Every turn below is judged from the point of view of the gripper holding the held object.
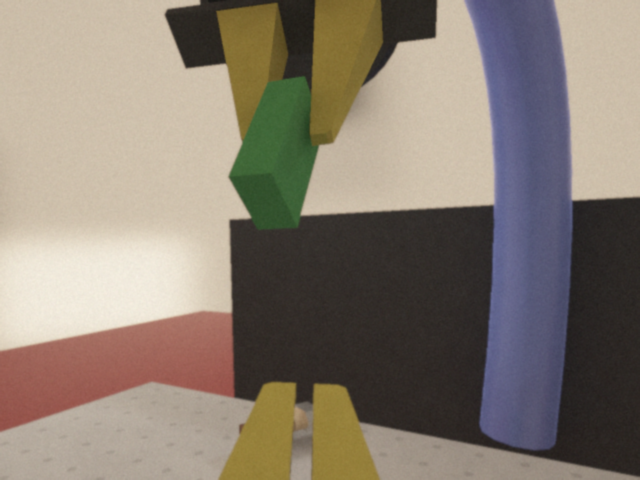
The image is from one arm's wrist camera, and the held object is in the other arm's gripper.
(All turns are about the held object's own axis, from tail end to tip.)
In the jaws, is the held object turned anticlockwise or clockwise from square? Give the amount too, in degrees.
Clockwise, 7 degrees
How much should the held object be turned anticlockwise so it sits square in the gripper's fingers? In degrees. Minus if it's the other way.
+7
